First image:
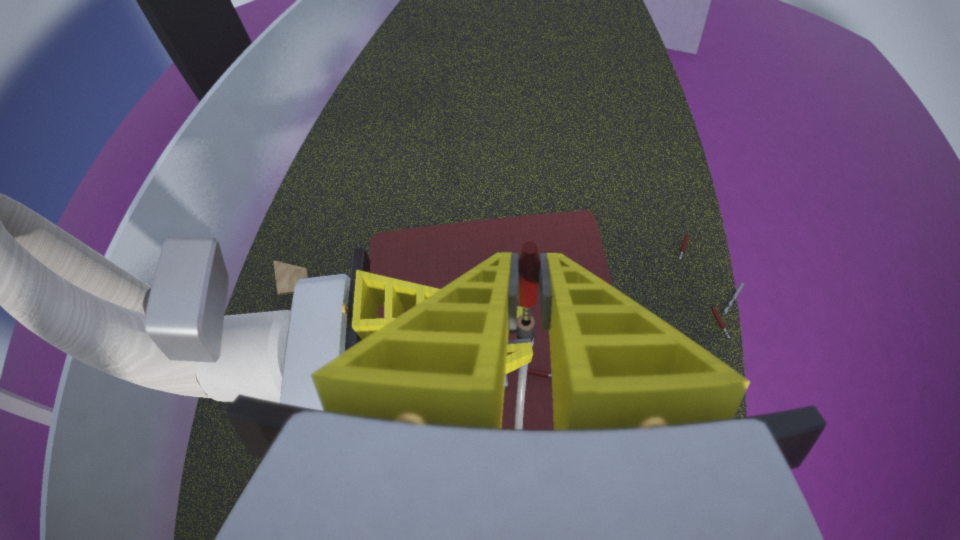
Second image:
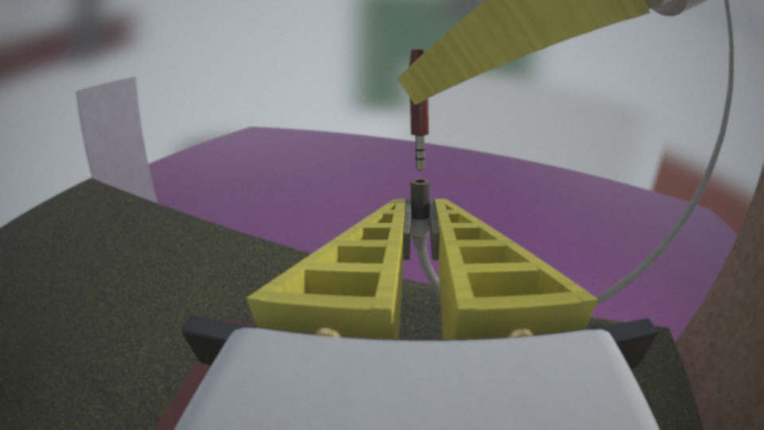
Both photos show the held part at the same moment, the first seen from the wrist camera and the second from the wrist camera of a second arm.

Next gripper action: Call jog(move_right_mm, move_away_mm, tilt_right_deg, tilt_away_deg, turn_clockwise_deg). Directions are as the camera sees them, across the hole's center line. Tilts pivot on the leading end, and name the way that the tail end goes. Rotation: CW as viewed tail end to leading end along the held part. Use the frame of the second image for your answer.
jog(-0.1, -0.2, 0, 0, 0)
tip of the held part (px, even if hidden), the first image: (526, 316)
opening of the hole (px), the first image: (525, 321)
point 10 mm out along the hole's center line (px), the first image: (526, 310)
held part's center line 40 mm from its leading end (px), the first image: (529, 258)
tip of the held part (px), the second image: (420, 169)
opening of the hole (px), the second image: (420, 181)
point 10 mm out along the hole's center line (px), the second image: (419, 156)
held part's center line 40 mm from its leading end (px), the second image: (417, 64)
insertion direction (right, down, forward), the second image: [0.05, 0.90, 0.44]
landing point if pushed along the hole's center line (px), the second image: (420, 181)
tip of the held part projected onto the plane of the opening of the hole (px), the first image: (526, 322)

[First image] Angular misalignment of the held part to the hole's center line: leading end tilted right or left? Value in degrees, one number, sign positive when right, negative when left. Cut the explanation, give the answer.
0

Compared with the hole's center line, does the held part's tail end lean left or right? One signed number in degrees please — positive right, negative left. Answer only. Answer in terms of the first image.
0
